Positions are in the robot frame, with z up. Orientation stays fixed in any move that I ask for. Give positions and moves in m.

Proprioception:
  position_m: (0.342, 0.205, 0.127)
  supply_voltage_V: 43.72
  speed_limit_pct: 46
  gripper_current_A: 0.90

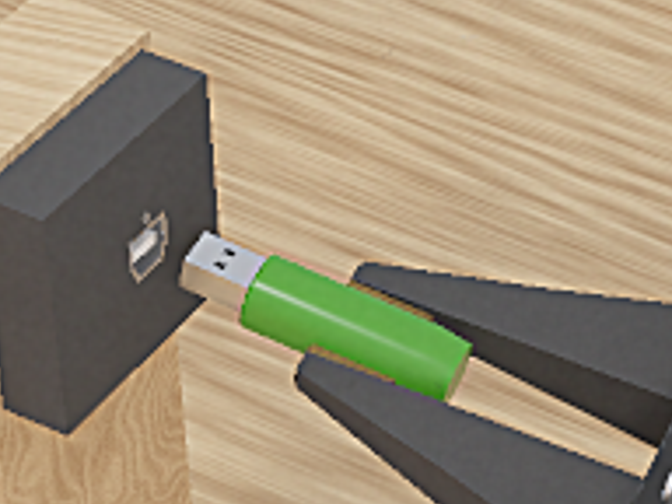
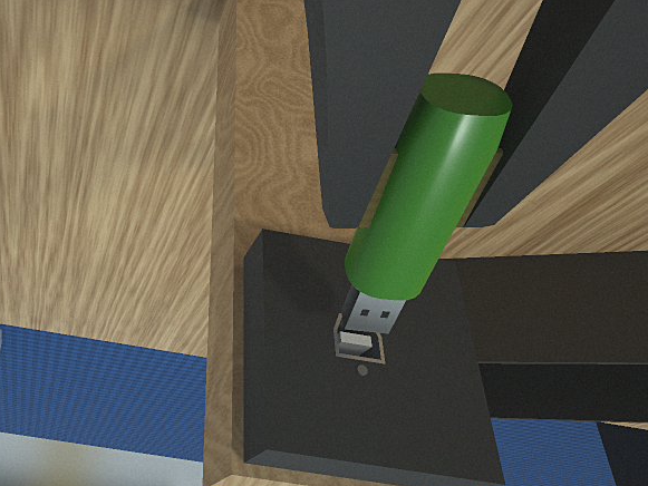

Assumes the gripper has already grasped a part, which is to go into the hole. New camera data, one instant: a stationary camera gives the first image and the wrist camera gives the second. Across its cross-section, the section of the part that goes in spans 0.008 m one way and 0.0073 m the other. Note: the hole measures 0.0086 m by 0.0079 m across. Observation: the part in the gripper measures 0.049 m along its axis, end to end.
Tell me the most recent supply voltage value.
43.72 V
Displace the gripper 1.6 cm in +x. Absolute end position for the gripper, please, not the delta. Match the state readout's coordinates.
(0.358, 0.205, 0.127)
